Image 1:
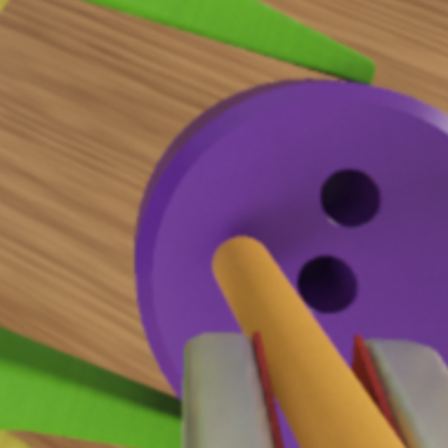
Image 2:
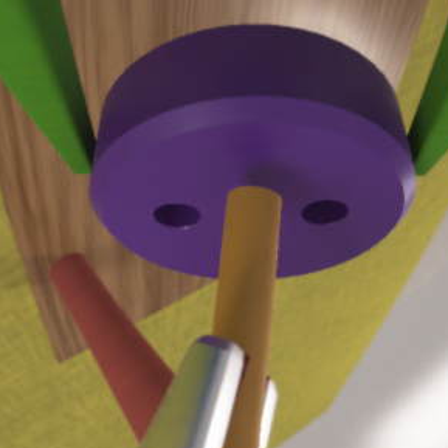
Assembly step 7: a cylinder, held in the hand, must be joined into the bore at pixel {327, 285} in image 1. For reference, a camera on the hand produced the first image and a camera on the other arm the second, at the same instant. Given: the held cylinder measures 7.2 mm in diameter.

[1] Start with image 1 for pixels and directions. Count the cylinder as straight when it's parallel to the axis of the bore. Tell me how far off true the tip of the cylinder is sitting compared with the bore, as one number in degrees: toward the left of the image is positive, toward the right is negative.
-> 6°
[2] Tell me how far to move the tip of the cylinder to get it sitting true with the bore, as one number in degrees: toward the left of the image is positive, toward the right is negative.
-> -6°
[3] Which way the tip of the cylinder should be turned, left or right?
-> It should be turned to the right.
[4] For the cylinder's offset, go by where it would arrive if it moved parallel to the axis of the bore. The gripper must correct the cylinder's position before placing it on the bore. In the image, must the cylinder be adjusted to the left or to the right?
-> To the right
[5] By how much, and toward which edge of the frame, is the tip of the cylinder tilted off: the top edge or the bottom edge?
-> 8° toward the top edge
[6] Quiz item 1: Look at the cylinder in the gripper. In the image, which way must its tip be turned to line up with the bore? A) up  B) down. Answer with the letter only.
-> B
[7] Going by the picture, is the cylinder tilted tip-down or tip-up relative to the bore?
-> tip-up
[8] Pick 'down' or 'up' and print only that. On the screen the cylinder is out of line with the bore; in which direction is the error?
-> up
